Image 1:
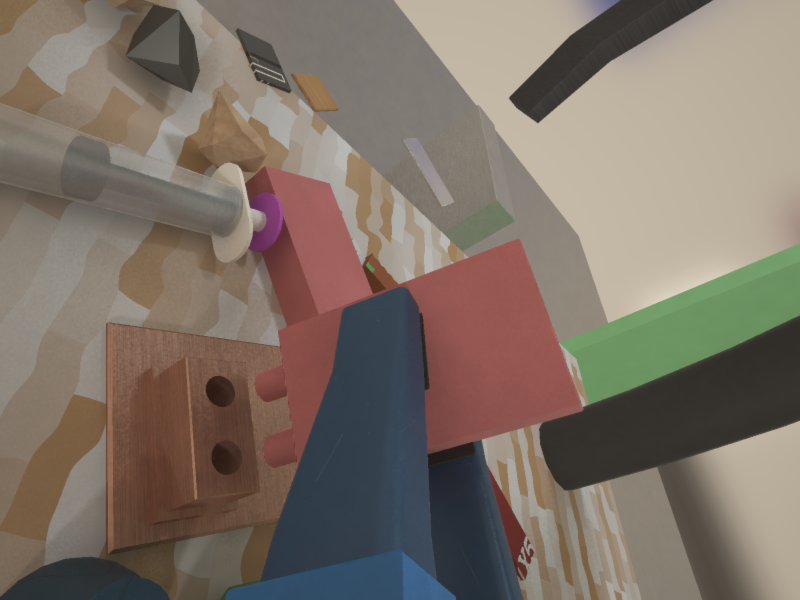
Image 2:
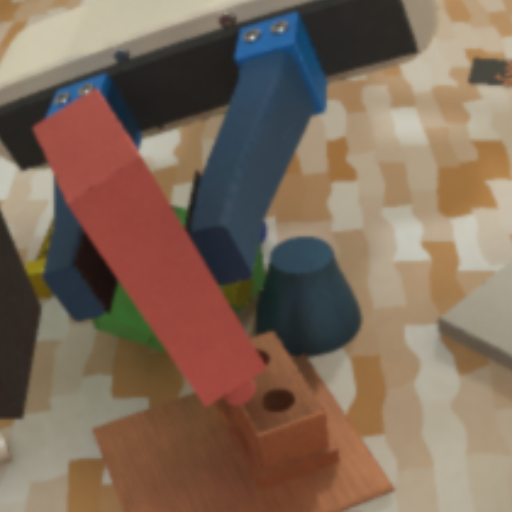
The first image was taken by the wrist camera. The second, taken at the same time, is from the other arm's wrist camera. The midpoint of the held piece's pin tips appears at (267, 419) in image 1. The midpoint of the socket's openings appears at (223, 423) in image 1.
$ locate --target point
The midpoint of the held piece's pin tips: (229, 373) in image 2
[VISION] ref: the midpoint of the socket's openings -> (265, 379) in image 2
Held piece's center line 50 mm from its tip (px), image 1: (433, 363)
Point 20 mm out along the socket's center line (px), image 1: (270, 399)
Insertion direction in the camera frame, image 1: [-0.76, 0.42, 0.49]
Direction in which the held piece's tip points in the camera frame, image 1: [-0.91, 0.34, 0.25]
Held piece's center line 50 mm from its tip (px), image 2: (143, 238)
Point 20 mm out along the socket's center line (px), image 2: (257, 322)
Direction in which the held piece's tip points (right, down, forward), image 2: [0.33, 0.60, 0.73]
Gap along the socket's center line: 6 mm
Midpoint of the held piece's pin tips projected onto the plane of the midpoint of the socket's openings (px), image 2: (232, 389)
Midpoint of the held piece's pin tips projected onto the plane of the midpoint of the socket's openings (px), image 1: (253, 425)

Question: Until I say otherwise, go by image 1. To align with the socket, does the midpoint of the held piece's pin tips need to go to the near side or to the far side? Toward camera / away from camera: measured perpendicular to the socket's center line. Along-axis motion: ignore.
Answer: Near side

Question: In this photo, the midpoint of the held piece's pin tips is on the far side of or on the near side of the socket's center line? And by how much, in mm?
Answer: Far side, 8 mm

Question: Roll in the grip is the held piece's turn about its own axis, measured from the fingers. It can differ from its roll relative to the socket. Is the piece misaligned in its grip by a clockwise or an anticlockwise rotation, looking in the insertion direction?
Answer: Anticlockwise

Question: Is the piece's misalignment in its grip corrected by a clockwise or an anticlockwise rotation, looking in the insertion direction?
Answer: Clockwise

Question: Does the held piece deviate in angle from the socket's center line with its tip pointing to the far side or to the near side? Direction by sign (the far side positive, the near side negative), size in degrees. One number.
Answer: -15

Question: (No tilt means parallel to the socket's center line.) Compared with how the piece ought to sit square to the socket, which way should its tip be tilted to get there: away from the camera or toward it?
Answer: Away from the camera

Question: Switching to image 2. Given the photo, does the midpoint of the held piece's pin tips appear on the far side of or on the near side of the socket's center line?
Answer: Near side

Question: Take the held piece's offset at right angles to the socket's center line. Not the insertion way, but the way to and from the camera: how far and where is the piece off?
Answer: 2 mm too close to the camera
